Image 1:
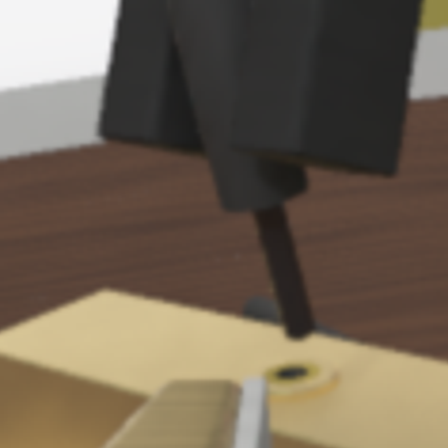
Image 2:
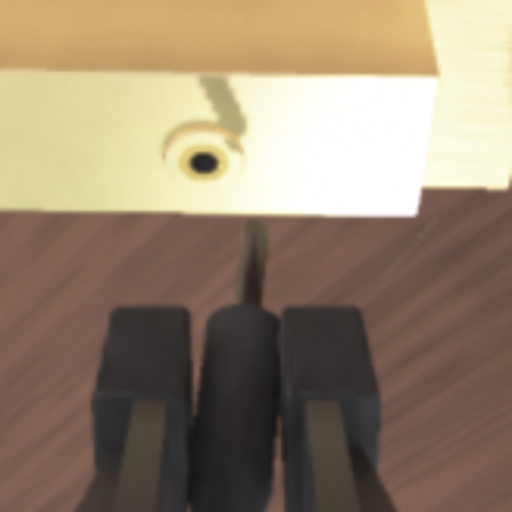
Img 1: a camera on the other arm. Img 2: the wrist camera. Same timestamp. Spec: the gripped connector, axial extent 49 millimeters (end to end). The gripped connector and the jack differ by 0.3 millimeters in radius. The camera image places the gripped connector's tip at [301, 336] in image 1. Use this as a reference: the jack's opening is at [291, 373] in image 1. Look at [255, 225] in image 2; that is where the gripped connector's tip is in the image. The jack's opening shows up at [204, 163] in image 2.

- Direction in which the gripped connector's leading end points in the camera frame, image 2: [0.09, -0.77, 0.63]
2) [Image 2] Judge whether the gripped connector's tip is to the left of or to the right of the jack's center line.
Right
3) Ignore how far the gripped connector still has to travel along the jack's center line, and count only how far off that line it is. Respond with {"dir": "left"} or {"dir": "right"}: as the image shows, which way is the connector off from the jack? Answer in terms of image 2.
{"dir": "right"}
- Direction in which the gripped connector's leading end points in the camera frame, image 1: [0.22, 0.89, 0.40]
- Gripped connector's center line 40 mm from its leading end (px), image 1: [218, 14]
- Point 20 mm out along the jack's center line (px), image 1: [273, 223]
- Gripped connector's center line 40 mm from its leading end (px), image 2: [230, 473]
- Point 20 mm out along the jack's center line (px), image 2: [201, 261]
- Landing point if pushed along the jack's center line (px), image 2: [255, 188]
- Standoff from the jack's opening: 8 mm
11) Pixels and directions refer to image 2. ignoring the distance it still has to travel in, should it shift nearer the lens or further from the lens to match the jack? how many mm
nearer the lens, 5 mm
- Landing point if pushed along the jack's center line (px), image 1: [308, 398]
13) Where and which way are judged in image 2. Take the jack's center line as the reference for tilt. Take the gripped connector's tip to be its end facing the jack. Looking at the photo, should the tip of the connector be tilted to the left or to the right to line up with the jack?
To the left.
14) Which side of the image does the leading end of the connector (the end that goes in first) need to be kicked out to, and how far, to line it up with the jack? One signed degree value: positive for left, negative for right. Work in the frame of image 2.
5.0°
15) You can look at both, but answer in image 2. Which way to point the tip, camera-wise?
Away from the camera.
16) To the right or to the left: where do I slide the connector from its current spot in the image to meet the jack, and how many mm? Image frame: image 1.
To the left, 2 mm
